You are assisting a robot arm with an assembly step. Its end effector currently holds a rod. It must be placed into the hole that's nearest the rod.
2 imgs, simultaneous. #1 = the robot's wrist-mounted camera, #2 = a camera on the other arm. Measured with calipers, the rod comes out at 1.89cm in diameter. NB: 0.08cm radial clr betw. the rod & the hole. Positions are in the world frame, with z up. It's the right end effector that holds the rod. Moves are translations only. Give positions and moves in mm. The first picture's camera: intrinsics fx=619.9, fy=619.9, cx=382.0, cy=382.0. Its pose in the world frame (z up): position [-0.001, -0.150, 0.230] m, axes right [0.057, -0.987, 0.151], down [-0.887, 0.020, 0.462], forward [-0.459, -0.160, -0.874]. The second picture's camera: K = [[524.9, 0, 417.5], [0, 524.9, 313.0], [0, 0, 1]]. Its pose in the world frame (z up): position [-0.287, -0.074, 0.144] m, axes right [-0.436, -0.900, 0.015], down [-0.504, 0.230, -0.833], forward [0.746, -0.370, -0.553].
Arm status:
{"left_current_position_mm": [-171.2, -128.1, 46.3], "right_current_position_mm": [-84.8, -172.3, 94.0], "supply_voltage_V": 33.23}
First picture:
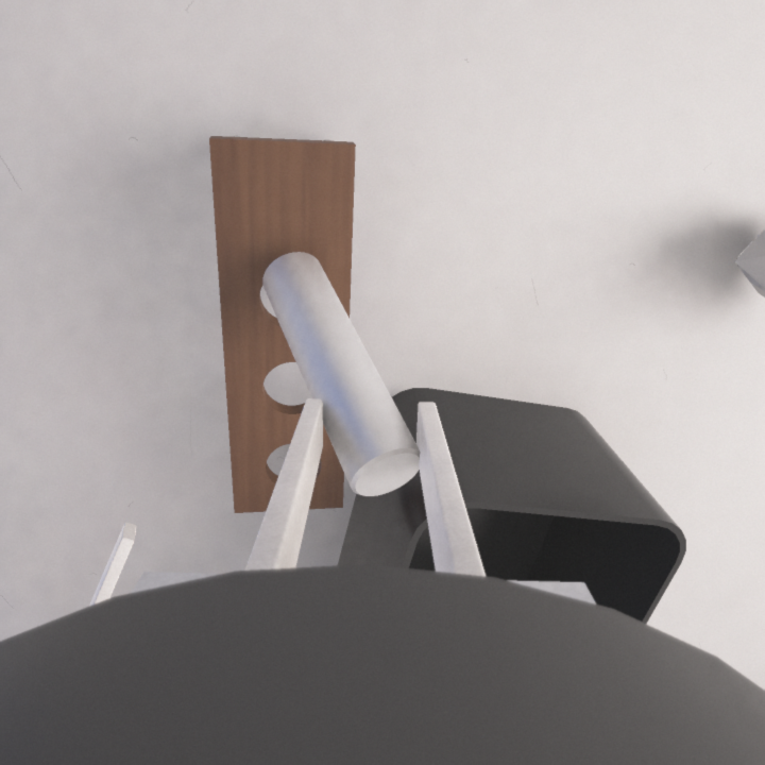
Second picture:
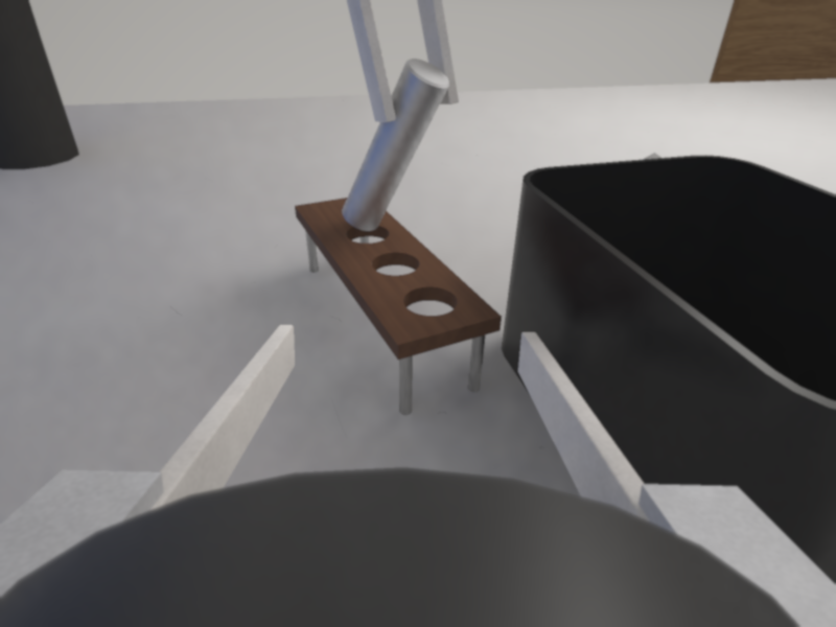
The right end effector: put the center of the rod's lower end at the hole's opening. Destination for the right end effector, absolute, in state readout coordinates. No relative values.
[-94.2, -172.4, 89.9]
